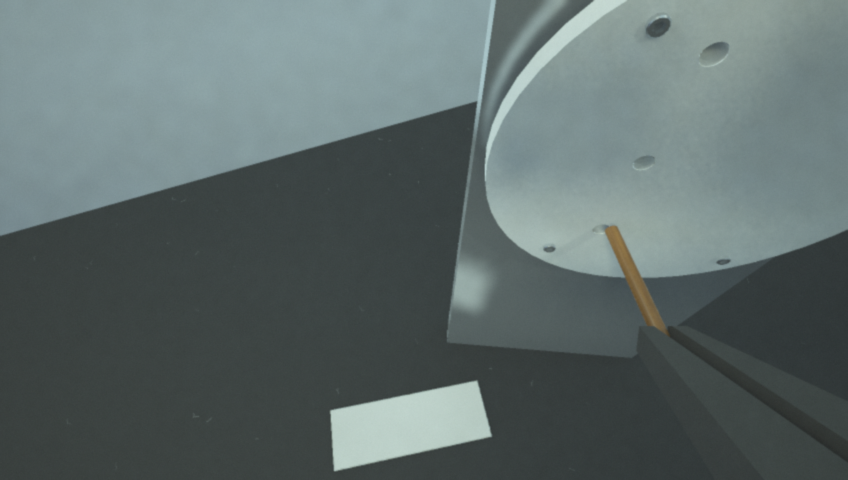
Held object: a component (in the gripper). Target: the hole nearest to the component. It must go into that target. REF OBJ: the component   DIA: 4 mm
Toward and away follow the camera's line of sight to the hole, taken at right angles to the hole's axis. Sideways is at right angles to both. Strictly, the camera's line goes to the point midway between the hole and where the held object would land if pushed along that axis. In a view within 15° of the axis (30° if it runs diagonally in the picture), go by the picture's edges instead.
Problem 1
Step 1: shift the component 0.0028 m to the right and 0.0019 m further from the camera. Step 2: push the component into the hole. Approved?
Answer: No. That move goes the wrong way. Tilt the component's back end 10° to the left and 5° nearer to the camera, pivoting on its tip. Shift the component 0.0028 m to the left and 0.0019 m further from the camera. Then slide it straight in.

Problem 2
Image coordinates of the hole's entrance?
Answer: x=601, y=229

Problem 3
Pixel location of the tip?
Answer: x=610, y=228

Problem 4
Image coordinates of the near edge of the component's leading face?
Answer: x=610, y=225

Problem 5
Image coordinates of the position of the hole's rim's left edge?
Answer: x=593, y=230

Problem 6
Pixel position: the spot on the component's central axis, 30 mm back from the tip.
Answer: x=652, y=318

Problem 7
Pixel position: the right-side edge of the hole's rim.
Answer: x=609, y=227

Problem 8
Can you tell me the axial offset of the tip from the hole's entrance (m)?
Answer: 0.0018 m

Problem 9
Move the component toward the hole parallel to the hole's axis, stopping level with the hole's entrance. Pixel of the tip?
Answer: x=609, y=224

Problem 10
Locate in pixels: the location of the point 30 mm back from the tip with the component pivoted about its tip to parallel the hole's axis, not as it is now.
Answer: x=630, y=318

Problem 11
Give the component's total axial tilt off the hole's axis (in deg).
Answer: 12°
